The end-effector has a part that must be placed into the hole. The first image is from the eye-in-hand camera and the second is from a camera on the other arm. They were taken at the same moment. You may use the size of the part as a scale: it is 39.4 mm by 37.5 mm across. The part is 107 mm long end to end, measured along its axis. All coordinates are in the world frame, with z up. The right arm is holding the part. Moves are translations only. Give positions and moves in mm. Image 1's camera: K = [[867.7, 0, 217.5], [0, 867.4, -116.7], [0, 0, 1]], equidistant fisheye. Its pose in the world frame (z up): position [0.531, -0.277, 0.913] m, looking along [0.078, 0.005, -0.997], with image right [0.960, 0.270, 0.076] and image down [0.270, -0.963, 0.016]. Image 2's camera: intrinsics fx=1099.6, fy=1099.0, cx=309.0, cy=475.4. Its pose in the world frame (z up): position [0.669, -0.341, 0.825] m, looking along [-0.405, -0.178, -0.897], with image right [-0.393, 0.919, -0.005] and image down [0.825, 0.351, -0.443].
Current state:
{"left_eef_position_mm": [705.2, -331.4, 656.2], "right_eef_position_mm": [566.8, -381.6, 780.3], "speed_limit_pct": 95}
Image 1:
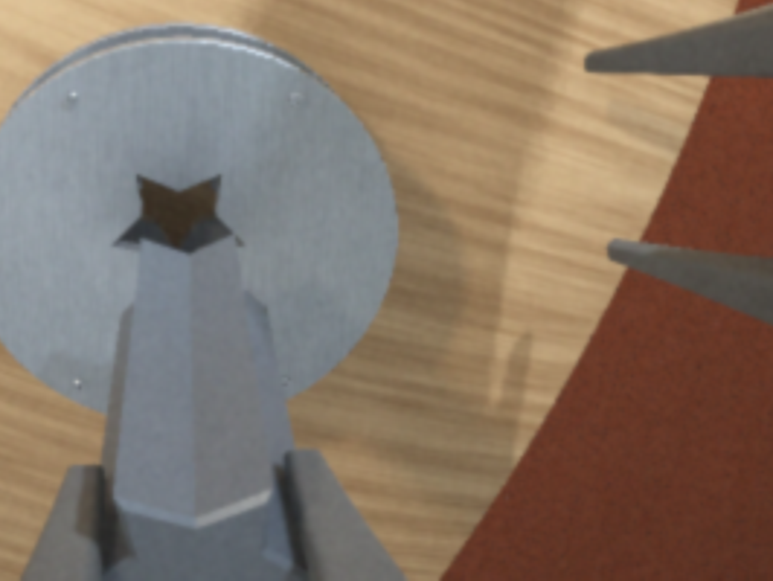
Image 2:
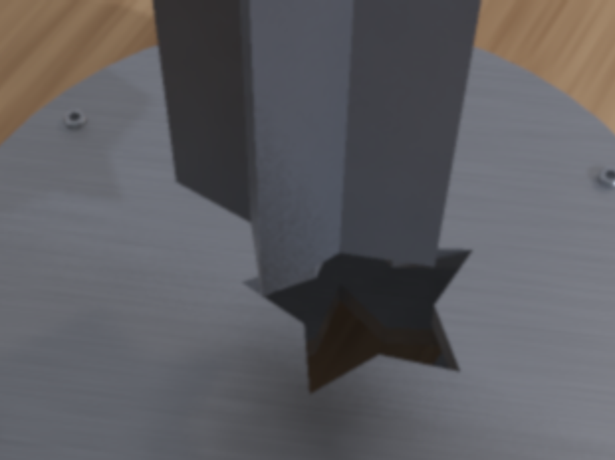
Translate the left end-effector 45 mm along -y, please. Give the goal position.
[705.2, -376.4, 656.2]
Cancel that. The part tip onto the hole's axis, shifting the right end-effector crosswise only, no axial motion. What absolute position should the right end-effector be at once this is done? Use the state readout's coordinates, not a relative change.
[562.3, -375.1, 780.3]
